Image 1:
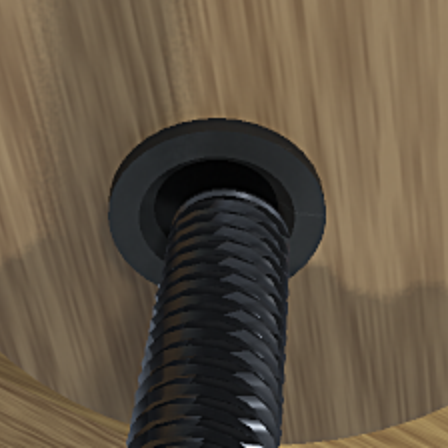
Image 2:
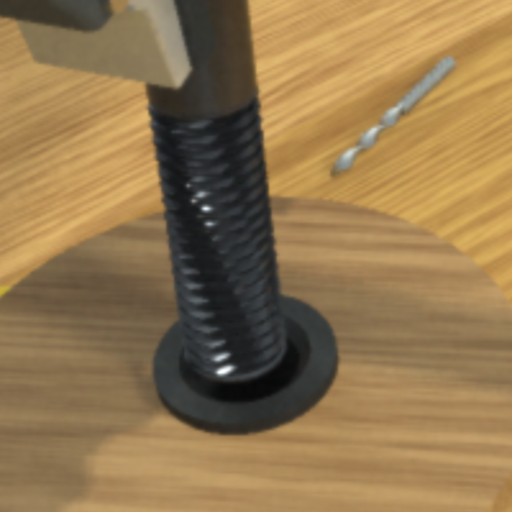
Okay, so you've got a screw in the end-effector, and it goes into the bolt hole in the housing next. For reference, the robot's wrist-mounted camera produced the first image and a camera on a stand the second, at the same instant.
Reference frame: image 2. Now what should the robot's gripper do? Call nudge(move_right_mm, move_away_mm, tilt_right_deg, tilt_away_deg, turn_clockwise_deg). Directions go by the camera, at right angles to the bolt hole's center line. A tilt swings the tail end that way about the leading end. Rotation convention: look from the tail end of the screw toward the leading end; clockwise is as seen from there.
nudge(1.2, 1.3, -4, -7, 0)
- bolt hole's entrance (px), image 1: (216, 219)
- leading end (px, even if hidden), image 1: (230, 232)
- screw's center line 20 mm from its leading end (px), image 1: (215, 352)
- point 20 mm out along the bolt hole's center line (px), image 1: (222, 336)
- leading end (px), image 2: (236, 353)
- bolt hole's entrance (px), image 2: (244, 355)
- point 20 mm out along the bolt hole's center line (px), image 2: (224, 262)
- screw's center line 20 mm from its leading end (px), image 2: (222, 247)
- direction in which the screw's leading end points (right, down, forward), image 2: [-0.01, 0.80, 0.60]
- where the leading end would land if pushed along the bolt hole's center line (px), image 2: (238, 362)
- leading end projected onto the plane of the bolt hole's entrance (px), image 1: (229, 221)
